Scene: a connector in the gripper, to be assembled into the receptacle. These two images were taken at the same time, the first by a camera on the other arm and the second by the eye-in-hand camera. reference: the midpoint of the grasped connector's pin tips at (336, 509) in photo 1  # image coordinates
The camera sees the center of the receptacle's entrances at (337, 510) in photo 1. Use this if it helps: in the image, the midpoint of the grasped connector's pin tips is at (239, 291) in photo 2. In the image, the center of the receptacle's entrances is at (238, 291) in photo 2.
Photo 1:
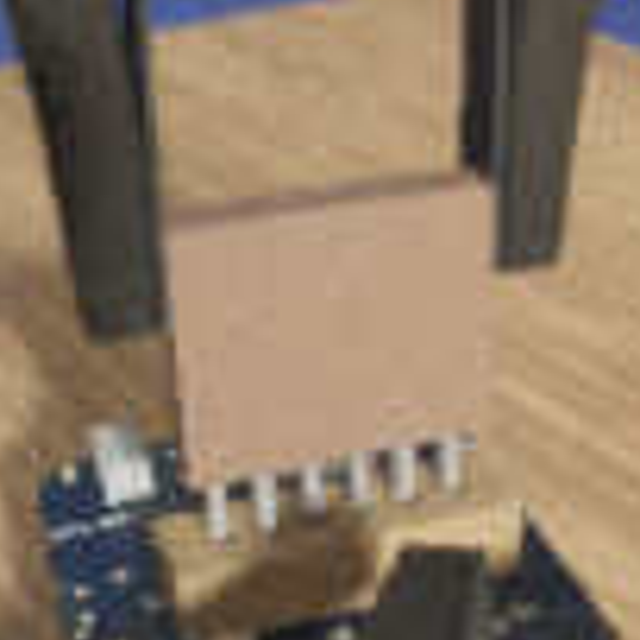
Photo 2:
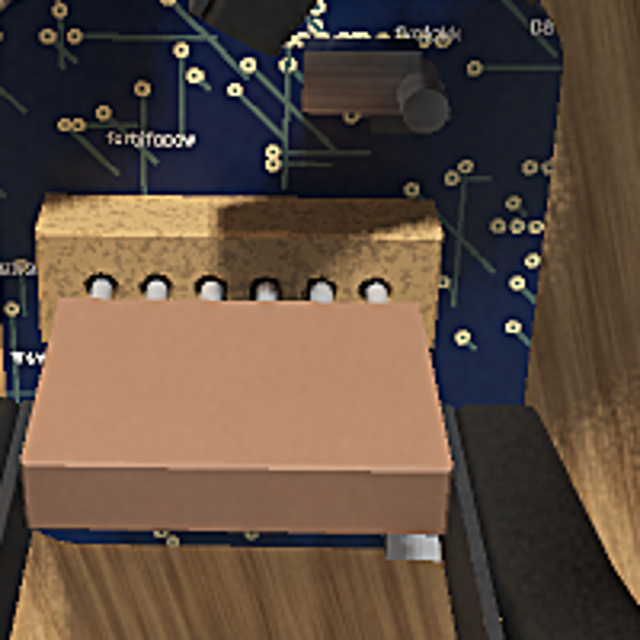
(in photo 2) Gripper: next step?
It's lined up and straight, so push it straight in.
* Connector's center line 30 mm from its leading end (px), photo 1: (325, 241)
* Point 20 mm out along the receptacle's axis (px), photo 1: (329, 337)
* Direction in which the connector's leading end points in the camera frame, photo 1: [-0.07, 0.84, 0.54]
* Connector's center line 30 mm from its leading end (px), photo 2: (236, 467)
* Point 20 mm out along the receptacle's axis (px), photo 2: (236, 401)
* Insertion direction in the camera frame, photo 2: [0.02, -0.48, 0.88]
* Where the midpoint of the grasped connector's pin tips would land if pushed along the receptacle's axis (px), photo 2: (239, 290)
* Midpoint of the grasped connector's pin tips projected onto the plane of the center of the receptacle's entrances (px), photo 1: (336, 510)
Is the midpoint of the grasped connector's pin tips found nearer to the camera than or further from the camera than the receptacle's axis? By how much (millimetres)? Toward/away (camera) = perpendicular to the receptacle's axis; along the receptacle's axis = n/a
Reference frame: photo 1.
Nearer, 0.2 mm
